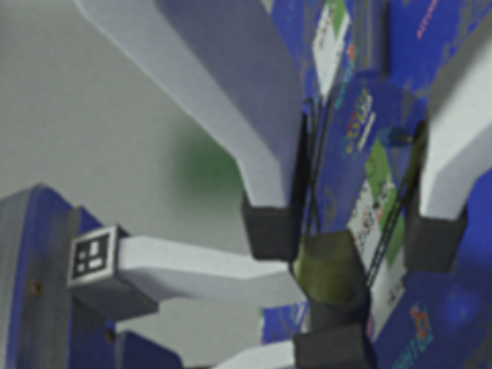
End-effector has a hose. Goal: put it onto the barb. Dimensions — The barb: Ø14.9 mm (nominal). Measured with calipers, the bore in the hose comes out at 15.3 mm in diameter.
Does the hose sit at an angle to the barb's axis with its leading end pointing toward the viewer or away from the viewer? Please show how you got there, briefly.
If it were straight, the hose would be seen about 29° from end-on
It's seen about 34° from end-on
Its rear end leans 34 - 29 = 5° away from the viewer, so its leading end points toward the viewer
So: toward

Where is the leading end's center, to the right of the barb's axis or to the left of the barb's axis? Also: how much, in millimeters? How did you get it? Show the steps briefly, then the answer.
Leading end at [335, 270], barb at [342, 288]
Gap along the axis ≈ 7.1 mm
Pushed straight on, it lands at [334, 285]
Its miss has a component of 8.3 px to the left
Scale that way ≈ 4.42 px/mm
Offset = 8.3 / 4.42 = 1.9 mm
So: 1.9 mm left

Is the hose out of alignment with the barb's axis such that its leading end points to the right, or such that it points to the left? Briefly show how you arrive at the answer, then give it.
Leading end at [335, 270]
30 mm back along its center line: [359, 177]
If it were straight, that would be at [341, 187]
The difference has a component of 17.1 px to the right
At about 5.86 px/mm, that's 17.1 / 5.86 = 2.9 mm
Its rear end leans asin(2.9 / 30) = 6° that way, so its leading end points to the left
So: left
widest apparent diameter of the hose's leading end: 82 px
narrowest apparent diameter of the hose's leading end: 67 px
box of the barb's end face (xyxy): [316, 266, 367, 311]
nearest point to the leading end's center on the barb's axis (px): [343, 273]
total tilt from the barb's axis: 7°
